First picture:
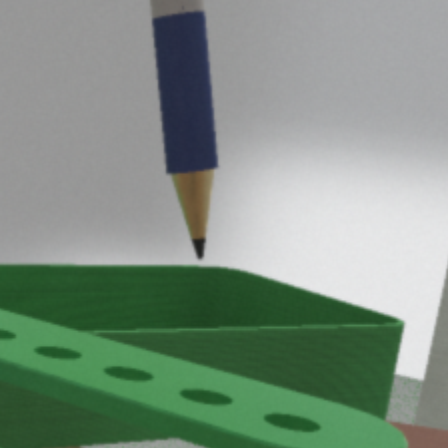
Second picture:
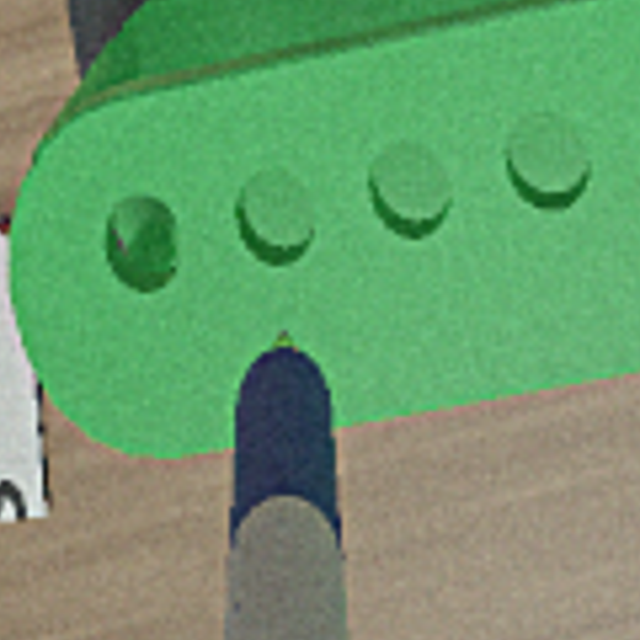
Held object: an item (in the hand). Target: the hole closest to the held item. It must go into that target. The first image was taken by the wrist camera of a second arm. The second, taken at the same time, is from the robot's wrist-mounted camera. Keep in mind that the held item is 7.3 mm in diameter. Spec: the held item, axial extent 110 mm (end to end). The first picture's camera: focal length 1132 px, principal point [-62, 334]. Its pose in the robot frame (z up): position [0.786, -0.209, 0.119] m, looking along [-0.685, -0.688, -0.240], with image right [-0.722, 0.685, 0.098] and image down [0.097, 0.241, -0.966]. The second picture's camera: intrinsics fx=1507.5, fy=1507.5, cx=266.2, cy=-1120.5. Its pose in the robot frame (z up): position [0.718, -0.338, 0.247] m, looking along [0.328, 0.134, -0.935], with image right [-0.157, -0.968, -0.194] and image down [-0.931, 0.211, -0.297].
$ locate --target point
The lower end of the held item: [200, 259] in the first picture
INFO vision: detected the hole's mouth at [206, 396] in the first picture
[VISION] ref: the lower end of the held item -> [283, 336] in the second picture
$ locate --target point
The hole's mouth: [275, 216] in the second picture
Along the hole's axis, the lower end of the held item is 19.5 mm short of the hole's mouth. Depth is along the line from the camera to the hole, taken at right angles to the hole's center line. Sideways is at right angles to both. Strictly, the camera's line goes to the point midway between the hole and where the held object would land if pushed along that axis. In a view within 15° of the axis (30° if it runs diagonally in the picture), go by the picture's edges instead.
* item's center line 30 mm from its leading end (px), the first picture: [181, 48]
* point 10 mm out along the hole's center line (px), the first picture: [216, 330]
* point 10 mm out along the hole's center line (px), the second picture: [253, 276]
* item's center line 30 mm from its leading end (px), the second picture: [285, 536]
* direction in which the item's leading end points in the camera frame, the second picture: [0.01, 0.44, 0.90]
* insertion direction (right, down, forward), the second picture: [0.19, 0.30, 0.94]
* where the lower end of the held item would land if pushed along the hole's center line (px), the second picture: [321, 212]
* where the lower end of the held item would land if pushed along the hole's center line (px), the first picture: [180, 388]

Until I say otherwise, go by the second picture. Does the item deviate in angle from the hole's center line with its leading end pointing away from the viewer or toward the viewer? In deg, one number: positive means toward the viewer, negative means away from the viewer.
-12

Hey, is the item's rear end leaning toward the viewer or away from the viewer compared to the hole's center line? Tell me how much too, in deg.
toward, 12°

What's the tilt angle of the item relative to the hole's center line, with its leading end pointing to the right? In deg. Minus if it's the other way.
-7

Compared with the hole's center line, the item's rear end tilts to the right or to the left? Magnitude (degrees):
right, 7°

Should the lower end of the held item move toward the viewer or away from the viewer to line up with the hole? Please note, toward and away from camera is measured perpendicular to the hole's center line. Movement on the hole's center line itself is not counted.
away

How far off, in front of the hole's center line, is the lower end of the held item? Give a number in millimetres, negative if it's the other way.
2.3
